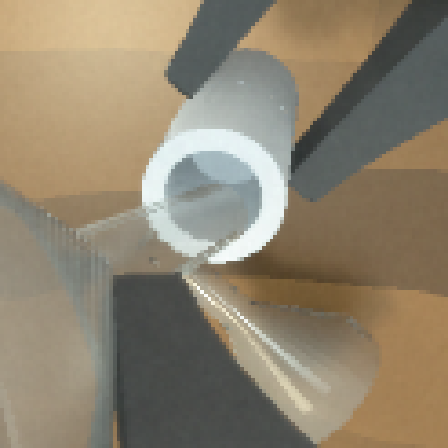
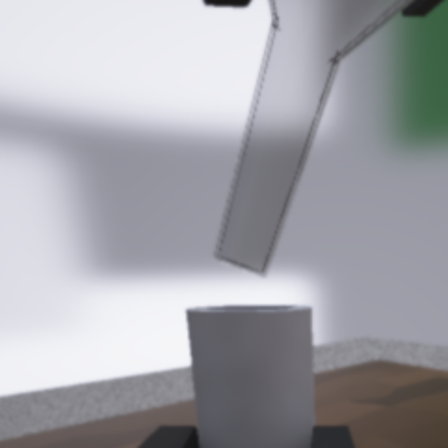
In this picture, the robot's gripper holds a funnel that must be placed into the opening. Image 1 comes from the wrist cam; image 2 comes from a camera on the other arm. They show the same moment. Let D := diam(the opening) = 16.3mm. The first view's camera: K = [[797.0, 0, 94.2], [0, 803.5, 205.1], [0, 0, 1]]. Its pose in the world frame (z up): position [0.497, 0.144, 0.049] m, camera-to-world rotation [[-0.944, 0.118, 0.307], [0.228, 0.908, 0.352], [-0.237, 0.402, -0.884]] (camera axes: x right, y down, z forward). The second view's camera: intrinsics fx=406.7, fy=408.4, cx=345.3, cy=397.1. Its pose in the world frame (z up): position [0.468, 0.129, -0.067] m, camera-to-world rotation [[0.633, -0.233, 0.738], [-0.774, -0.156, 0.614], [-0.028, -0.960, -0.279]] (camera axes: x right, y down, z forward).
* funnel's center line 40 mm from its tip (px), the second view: (309, 33)
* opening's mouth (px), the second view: (250, 307)
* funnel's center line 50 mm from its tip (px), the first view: (14, 315)
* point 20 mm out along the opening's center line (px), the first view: (194, 250)
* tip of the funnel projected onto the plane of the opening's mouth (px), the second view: (242, 307)

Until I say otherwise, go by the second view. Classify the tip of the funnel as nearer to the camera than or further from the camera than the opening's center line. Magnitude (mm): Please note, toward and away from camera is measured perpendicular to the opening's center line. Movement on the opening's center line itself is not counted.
nearer, 0.9 mm
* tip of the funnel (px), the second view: (239, 268)

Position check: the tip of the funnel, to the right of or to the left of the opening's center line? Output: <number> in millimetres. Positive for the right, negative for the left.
-1.6

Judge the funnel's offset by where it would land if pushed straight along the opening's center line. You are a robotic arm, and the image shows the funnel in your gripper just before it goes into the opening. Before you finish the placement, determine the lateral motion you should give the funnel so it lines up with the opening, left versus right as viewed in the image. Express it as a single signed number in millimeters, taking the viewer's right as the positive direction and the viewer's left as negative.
+1.6 mm
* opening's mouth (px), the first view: (212, 197)
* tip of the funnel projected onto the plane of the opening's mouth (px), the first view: (223, 197)
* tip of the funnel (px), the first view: (218, 214)

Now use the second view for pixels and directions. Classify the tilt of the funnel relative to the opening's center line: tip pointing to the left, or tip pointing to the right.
left
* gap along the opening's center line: 7.0 mm
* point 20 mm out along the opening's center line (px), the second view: (243, 192)
